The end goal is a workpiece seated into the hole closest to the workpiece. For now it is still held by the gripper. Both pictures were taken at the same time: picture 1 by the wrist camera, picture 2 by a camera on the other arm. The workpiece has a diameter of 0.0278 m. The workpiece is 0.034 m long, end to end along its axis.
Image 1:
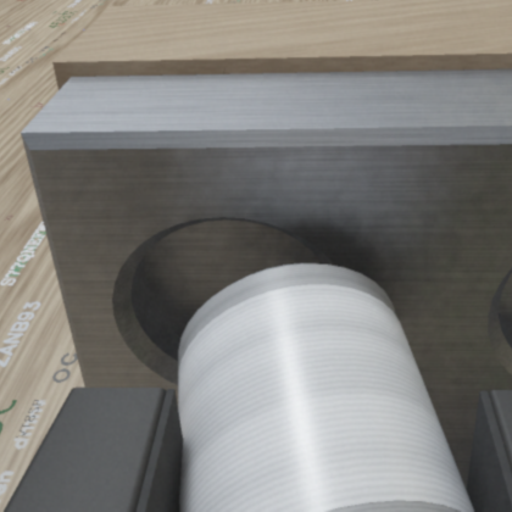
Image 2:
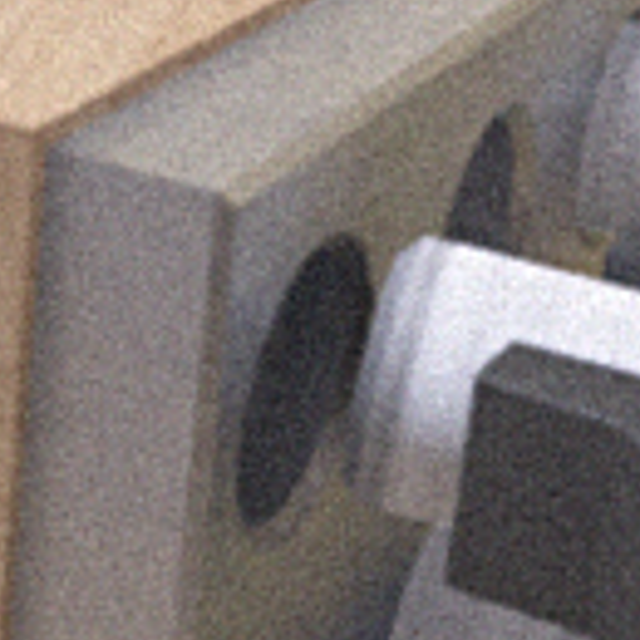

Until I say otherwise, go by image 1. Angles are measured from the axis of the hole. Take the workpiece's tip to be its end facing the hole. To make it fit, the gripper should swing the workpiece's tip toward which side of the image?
Right

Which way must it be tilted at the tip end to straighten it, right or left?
right

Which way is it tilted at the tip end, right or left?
left

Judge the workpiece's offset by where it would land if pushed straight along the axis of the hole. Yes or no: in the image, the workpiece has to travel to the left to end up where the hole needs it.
Yes

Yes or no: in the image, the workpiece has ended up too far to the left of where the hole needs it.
No

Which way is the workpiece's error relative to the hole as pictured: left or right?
Right

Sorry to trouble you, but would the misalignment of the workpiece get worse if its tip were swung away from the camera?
No

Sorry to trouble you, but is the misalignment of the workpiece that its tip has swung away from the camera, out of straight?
No

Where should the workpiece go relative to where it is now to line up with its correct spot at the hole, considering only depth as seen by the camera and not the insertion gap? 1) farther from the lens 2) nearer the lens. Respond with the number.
1

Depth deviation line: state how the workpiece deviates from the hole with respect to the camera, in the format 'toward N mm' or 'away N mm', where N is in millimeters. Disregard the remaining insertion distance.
toward 2.3 mm
